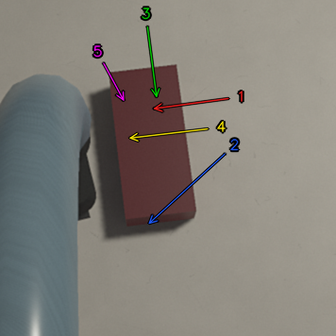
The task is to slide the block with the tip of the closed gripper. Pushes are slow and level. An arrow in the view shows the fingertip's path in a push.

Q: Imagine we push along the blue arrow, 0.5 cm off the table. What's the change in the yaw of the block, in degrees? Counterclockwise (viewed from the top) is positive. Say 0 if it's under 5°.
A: -29
